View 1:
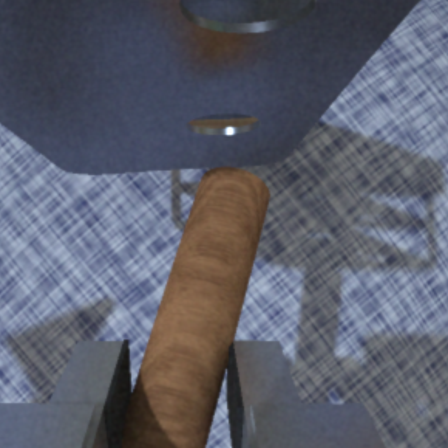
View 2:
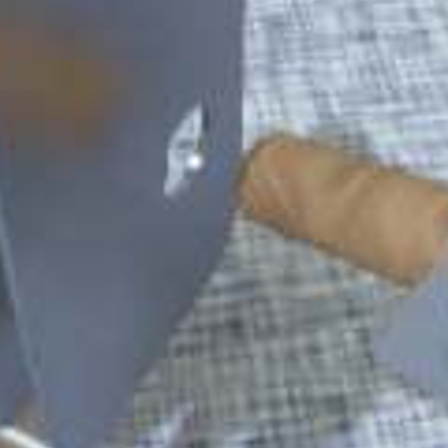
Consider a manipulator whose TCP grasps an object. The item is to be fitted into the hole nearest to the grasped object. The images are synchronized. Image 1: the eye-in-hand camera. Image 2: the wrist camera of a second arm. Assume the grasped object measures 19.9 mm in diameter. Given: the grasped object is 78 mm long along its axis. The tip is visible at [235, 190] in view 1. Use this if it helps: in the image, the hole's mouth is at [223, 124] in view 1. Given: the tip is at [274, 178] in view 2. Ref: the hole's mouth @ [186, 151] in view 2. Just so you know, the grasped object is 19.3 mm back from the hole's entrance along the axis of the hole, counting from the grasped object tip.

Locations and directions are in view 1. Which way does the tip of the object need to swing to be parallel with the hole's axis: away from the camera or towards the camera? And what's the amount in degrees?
28° towards
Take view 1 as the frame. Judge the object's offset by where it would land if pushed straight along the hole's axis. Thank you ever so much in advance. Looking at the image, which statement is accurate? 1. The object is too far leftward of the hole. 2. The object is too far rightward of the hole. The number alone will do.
2
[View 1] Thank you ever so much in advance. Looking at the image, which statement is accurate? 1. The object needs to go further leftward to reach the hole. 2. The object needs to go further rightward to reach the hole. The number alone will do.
1
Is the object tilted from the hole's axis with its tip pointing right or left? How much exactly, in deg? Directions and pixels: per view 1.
15° right
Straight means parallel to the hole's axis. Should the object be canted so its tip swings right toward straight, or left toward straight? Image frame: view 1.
Left
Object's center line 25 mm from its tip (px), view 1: [213, 265]
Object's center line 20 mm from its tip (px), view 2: [339, 203]
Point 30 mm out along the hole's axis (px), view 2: [316, 205]
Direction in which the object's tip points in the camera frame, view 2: [-0.61, -0.23, 0.76]
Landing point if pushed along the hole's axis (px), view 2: [191, 144]
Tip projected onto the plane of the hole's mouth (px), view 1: [231, 124]
